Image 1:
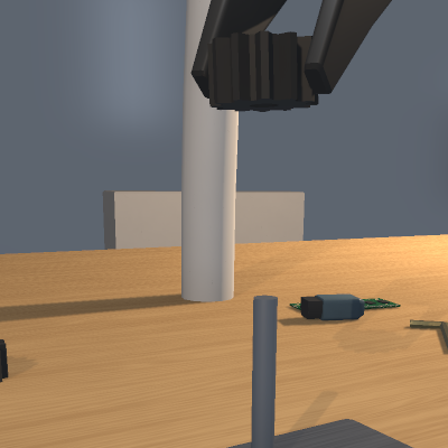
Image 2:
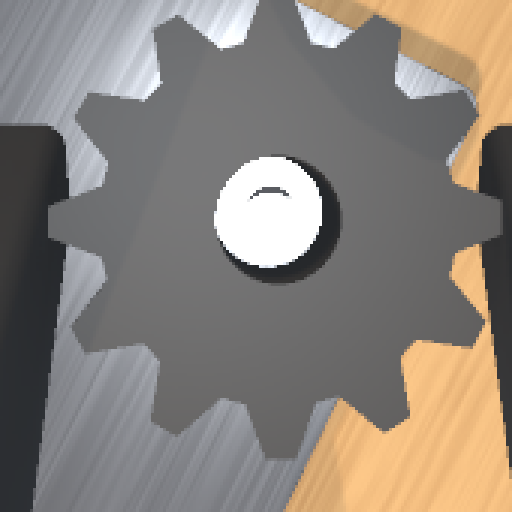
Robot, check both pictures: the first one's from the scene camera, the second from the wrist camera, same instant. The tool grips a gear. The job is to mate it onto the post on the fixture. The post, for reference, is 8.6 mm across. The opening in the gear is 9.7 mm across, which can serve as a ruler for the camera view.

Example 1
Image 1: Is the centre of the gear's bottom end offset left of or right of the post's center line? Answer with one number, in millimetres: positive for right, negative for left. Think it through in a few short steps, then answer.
Leading end at (264, 105), post at (265, 297)
Gap along the axis ≈ 64.2 mm
Pushed straight on, it lands at (260, 299)
Its miss has a component of 5.0 px left
Scale that way ≈ 2.85 px/mm
Offset = 5.0 / 2.85 = 1.8 mm
Answer: -1.8

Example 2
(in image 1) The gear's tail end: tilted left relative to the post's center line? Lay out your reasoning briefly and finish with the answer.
Leading end at (264, 105)
10 mm back along its center line: (263, 73)
If it were straight, that would be at (264, 73)
The difference has a component of 1.3 px left
At about 3.1 px/mm, that's 1.3 / 3.1 = 0.4 mm
Its tail end leans asin(0.4 / 10) = 2° that way, so its leading end points right
Answer: Yes

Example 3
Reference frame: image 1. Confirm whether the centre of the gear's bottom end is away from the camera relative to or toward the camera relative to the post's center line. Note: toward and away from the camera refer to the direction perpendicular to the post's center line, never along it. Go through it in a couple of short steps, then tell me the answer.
Leading end at (264, 105), post at (265, 297)
Gap along the axis ≈ 64.2 mm
Pushed straight on, it lands at (260, 299)
Its miss has a component of 1.9 px toward the camera
Scale that way ≈ 0.52 px/mm
Offset = 1.9 / 0.52 = 3.7 mm
Answer: Toward

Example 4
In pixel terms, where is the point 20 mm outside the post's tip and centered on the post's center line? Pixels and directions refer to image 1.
(266, 240)

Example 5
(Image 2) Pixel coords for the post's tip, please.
(270, 225)

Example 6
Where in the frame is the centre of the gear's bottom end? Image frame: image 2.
(267, 210)

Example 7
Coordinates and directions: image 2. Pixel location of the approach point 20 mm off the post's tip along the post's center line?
(270, 233)

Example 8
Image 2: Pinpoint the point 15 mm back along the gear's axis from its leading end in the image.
(276, 217)

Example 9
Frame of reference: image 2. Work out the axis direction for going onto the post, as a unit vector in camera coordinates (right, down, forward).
[0.00, 0.17, 0.99]

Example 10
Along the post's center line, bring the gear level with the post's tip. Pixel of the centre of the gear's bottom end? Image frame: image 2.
(268, 194)
